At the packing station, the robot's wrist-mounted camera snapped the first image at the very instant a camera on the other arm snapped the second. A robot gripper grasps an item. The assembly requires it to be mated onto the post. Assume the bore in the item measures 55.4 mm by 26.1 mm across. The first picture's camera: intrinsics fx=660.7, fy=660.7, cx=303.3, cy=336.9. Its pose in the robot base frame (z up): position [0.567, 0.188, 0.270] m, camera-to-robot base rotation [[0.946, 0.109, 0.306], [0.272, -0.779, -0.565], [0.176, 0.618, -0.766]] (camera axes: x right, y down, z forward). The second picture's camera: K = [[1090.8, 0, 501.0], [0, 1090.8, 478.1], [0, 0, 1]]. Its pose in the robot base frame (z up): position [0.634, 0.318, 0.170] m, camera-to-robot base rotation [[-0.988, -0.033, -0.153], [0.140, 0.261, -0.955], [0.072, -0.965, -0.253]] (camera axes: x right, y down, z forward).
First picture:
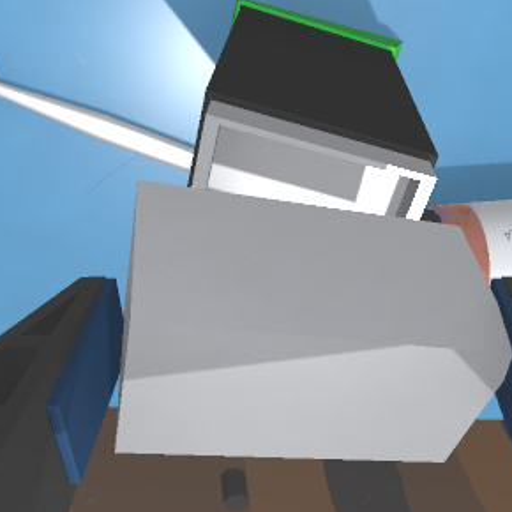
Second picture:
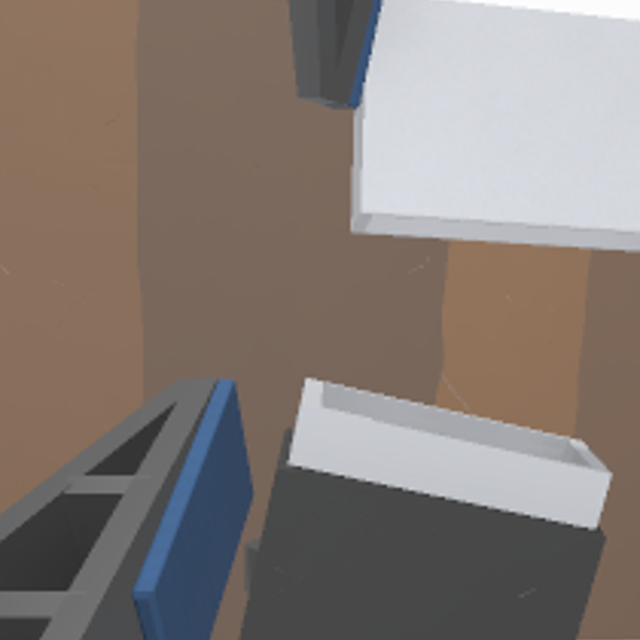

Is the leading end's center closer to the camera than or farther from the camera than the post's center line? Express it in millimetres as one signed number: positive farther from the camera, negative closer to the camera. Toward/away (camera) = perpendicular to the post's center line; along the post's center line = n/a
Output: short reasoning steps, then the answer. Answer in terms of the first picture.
The first picture: leading end at [289, 268], post at [309, 197]
The second picture: leading end at [527, 235], post at [453, 424]
Let g be the gap along the axis, d the offset away from the first picture's camera, and s the offset to the right in the first picture
s ≈ -4.1 mm
In the first picture it looks 13.3 mm out along the axis: 0.41 g + 0.91 d + 0.03 s = 13.3
In the second picture it looks 35.2 mm out along the axis: 0.98 g + 0.17 d - 0.07 s = 35.2
Solving: g = 35.9 mm, d = -1.4 mm
Answer: -1.4

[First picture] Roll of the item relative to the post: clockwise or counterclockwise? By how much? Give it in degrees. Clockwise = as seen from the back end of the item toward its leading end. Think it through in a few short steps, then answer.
Across its leading end, its midline runs from [130, 249] to [428, 284]
Matched to the post, that would run from [130, 246] to [427, 286]
So it's rolled about 1° counterclockwise
Answer: Counterclockwise, 1°

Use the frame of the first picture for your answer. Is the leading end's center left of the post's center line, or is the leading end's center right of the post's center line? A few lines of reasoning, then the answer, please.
Leading end at [289, 268], post at [309, 197]
Gap along the axis ≈ 35.7 mm
Pushed straight on, it lands at [291, 192]
Its miss has a component of 17.3 px left
Scale that way ≈ 4.2 px/mm
Offset = 17.3 / 4.2 = 4.1 mm
Answer: Left

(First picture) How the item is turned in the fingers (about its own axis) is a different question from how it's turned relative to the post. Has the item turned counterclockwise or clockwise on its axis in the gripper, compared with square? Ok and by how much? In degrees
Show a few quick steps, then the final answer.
Across its leading end, its midline runs from [130, 249] to [428, 284]
Square in the fingers, that would run from [132, 282] to [438, 254]
So it's rolled about 15° clockwise
Answer: Clockwise, 15°

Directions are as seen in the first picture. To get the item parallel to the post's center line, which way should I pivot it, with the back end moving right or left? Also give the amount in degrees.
Left, 8°

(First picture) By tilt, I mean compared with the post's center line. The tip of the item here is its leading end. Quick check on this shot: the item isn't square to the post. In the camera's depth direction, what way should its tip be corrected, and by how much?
Away from the camera, 11°
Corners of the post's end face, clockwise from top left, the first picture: [205, 113], [436, 178], [398, 269], [185, 216]
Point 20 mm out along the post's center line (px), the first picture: [309, 236]
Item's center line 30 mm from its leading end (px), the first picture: [312, 388]
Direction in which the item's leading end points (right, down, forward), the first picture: [-0.14, -0.73, 0.67]
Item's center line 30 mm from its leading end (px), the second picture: [535, 57]
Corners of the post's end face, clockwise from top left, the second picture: [306, 377], [581, 440], [612, 474], [301, 404]
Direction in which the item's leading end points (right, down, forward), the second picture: [-0.05, 0.99, 0.11]
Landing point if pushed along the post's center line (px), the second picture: [476, 429]

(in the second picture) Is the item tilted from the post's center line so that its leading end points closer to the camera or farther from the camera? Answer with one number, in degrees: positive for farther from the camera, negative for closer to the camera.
-7

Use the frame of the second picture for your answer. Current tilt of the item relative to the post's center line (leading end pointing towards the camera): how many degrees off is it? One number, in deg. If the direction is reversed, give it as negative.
7

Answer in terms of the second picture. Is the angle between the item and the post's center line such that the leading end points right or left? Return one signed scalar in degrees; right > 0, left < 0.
12

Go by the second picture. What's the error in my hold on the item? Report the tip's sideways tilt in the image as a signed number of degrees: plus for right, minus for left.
12°
